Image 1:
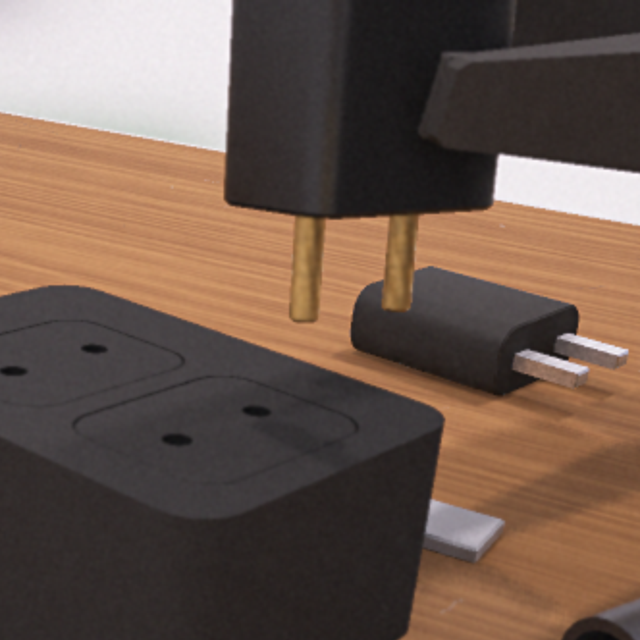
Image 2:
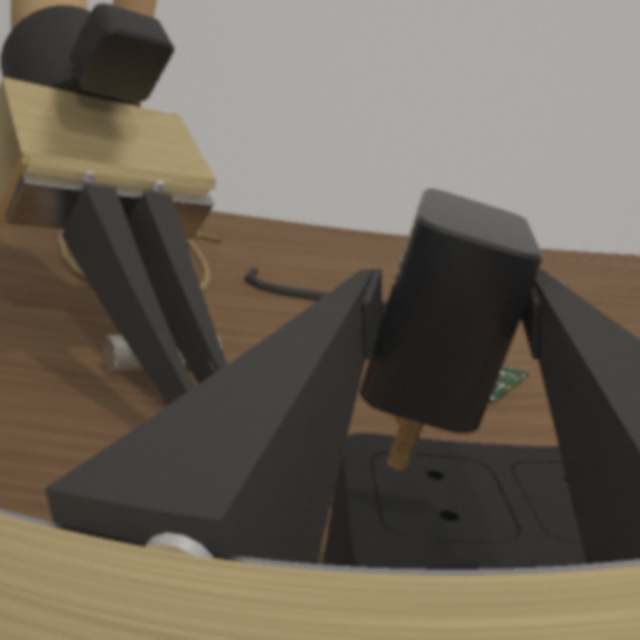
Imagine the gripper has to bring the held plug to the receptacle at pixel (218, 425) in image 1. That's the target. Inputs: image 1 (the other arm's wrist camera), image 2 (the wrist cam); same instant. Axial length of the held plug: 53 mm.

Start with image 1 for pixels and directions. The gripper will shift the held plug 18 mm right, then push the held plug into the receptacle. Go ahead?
No. That move goes the wrong way. Swing the held plug's rear end 3° right and 7° closer to the camera, pivoting on its tip. Turn it 10° counterclockwise, as seen from its rear end. Move the held plug 18 mm left. Then push it straight in.
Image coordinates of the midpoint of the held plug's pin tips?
(350, 315)
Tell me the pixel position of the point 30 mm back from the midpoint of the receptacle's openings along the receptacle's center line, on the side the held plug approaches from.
(234, 234)
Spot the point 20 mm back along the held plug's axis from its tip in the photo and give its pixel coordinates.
(361, 176)
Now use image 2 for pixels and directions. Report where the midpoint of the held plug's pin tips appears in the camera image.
(400, 443)
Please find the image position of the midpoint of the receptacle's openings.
(441, 494)
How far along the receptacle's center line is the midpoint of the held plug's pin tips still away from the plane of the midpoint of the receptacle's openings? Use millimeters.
20 mm
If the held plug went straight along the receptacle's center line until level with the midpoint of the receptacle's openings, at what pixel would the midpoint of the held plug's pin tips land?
(385, 514)
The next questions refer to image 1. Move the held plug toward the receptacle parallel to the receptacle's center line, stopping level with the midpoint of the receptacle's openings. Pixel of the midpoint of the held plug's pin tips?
(334, 437)
